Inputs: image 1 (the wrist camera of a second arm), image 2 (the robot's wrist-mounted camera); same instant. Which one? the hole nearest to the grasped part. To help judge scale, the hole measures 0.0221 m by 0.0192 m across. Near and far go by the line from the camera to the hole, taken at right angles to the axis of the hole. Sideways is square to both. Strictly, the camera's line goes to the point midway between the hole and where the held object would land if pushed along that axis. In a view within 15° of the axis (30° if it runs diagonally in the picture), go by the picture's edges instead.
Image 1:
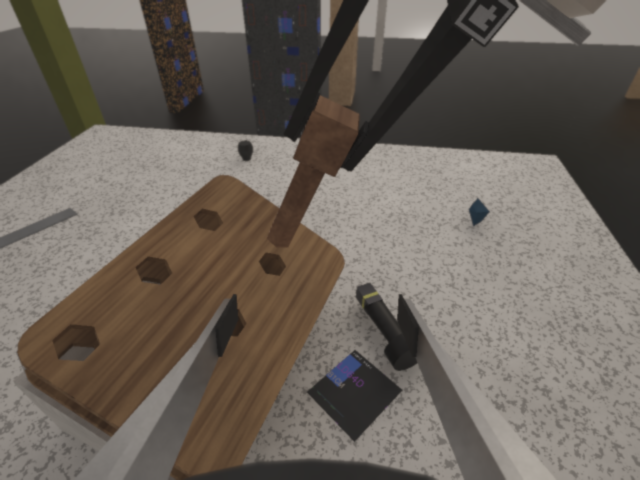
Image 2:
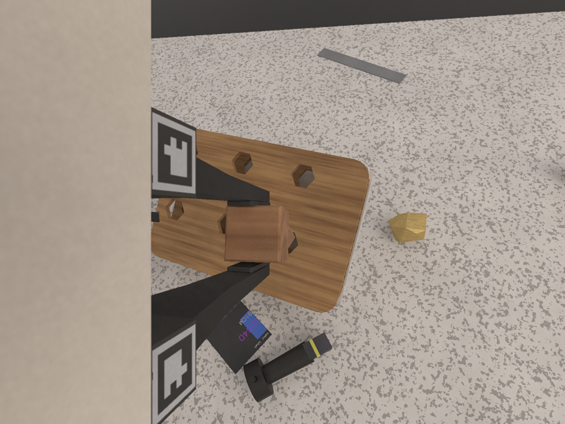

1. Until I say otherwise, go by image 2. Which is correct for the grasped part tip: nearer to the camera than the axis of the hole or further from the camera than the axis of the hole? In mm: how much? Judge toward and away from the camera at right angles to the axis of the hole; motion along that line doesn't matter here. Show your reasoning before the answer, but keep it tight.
Image 2: tip at (283, 236), hole at (286, 241)
Image 1: tip at (278, 238), hole at (272, 263)
Let g be the gap along the axis, d the offset away from image 2's camera, and s the offset downward in image 2
s ≈ -4.4 mm
In image 2 it looks 1.5 mm out along the axis: 0.28 g + 0.96 d + 0.03 s = 1.5
In image 1 it looks 17.5 mm out along the axis: 0.62 g - 0.72 d + 0.31 s = 17.5
Solving: g = 24.2 mm, d = -5.4 mm
Final answer: 5.4 mm nearer

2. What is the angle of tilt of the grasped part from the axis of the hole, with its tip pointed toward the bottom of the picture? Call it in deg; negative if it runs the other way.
2

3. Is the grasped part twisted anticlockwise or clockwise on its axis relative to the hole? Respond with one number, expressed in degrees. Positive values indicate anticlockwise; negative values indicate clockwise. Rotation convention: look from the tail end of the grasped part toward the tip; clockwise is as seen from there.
14

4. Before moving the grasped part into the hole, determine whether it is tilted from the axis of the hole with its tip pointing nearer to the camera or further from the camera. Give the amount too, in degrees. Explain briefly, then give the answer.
If it were straight, the grasped part would be seen about 17° from end-on
It's seen about 8° from end-on
Its tail end leans 17 - 8 = 9° nearer to the camera, so its tip points further from the camera
Final answer: 9° further

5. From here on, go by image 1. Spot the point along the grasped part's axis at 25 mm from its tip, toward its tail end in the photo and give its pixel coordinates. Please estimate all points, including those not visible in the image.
(290, 213)

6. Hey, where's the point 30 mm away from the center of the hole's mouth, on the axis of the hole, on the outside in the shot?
(287, 241)

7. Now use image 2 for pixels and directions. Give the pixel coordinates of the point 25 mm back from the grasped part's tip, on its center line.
(278, 236)

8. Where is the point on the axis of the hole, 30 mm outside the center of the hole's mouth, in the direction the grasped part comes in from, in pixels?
(275, 244)

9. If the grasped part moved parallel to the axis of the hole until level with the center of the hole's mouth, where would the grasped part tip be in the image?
(291, 235)

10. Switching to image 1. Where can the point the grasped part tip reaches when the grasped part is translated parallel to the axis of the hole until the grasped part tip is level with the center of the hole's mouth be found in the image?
(267, 256)

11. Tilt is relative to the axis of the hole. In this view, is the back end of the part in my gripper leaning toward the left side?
Yes

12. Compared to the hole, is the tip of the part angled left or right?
Right.

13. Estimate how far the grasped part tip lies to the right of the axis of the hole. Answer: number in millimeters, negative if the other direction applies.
-6.0

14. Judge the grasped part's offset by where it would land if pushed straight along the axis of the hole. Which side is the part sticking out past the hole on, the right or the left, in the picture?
left
